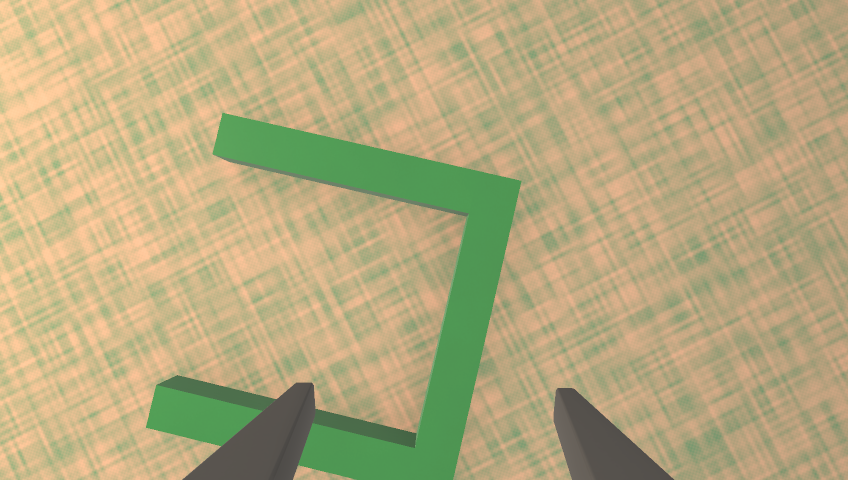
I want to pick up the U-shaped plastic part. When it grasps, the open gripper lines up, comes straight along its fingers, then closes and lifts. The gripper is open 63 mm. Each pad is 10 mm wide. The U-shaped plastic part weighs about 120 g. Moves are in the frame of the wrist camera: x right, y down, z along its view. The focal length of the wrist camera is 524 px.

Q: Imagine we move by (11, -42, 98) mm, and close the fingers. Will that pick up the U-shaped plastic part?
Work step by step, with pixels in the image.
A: Open fingertips: (385, 238) and (525, 240)
Their height above the table: 9 mm
Way in: clear.
The fingers overlap it by 12 mm from their tips.
Width at the pads: 20 mm
Once gripped, the pads press on it head-on.
Weight: about 120 g
Center of mass: (372, 310)
The pads can hold that.
Answer: Yes

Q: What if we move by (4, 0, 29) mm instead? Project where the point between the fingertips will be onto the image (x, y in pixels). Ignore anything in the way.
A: (445, 372)

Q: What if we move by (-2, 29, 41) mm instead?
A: (426, 447)
